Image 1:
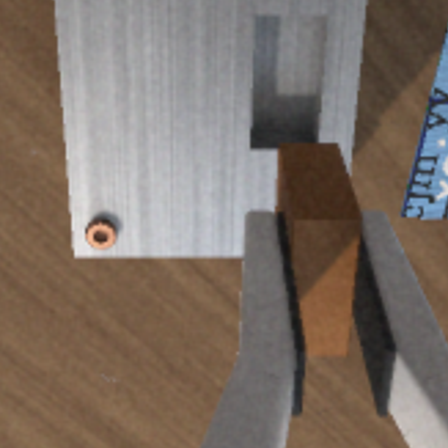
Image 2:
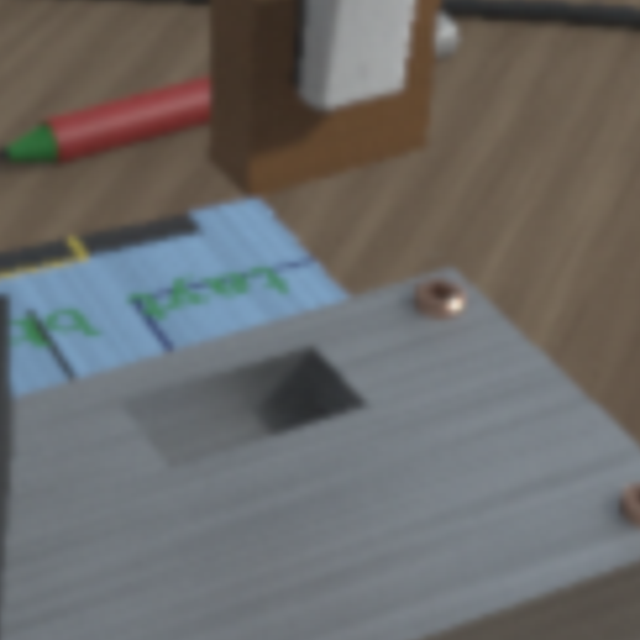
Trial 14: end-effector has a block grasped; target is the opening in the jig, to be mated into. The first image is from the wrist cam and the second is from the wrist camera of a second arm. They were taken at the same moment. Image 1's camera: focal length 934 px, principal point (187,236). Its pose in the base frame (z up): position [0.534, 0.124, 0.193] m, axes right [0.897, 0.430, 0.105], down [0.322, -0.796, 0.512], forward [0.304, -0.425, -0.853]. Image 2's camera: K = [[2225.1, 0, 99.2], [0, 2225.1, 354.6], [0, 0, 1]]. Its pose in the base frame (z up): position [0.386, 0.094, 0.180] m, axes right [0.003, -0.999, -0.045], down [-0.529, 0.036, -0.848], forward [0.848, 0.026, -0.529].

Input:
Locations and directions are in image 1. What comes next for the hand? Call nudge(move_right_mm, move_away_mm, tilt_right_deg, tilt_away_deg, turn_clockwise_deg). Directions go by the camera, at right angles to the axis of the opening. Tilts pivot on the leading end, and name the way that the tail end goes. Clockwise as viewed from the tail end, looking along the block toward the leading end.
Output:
nudge(1.6, -7.0, 0, 1, 0)
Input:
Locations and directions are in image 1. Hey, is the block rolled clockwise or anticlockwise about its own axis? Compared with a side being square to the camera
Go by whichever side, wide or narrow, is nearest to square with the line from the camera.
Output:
clockwise
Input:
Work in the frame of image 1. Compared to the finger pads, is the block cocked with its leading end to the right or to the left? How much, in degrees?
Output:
0 degrees
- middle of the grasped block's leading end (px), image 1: (304,207)
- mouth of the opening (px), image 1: (287,84)
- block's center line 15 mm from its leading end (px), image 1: (315,260)
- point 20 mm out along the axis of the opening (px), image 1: (298,134)
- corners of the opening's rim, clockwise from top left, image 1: (254,14), (328,14), (318,149), (250,149)
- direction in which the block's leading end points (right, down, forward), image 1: [0.01, -0.49, 0.87]
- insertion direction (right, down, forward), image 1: [0.01, -0.52, 0.86]
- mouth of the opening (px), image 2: (244,404)
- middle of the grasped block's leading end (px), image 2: (317,155)
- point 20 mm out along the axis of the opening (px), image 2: (252,254)
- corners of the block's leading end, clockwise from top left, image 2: (208,160), (383,110), (426,149), (248,202)
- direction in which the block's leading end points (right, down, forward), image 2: [0.02, 0.78, 0.62]
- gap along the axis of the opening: 30.1 mm
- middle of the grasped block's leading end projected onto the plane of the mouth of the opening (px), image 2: (300,386)
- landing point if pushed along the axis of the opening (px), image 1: (286,123)
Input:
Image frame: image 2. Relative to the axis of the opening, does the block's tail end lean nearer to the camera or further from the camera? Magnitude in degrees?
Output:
nearer, 1 degree
